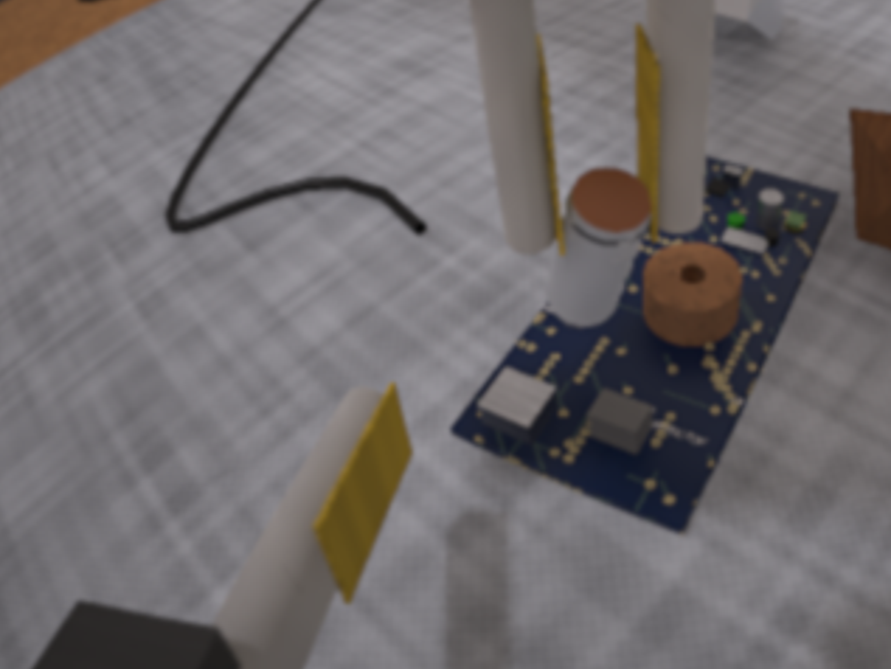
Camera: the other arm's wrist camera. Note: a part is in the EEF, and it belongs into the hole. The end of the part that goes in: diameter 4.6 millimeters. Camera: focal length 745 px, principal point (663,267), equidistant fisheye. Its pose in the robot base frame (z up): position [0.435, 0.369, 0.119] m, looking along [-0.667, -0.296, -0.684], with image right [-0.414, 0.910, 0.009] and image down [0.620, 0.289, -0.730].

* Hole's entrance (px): (692,273)
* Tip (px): (574,317)
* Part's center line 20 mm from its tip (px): (592,259)
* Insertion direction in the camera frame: [-0.01, 0.73, 0.68]
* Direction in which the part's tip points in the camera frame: [-0.24, 0.51, 0.82]
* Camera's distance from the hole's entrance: 14.2 cm
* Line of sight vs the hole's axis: 46°
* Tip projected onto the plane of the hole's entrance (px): (574,322)
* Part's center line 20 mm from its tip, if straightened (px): (565,232)
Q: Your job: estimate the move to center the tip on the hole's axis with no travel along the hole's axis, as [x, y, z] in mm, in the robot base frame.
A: [-20.5, 14.3, 0.0]
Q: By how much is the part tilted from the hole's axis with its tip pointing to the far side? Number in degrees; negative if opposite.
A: 16
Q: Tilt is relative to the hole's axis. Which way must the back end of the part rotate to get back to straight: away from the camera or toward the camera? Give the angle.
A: Away from the camera, 16°
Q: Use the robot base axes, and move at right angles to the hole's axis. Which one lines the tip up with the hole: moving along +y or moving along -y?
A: +y
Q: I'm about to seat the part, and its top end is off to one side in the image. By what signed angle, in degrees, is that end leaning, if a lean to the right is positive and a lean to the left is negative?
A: 13°
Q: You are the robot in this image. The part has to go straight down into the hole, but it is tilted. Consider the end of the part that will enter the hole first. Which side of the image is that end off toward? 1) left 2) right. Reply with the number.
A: 1
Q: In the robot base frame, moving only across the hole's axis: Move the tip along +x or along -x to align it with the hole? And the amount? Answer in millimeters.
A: 20.5 mm -x
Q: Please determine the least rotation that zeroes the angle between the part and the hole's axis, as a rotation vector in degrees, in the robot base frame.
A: [19, -8, 0]
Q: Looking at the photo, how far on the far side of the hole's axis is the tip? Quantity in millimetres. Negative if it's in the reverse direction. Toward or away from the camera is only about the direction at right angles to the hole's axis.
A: -11.8
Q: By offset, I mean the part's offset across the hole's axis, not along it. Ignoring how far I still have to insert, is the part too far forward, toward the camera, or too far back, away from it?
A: It's too far forward.
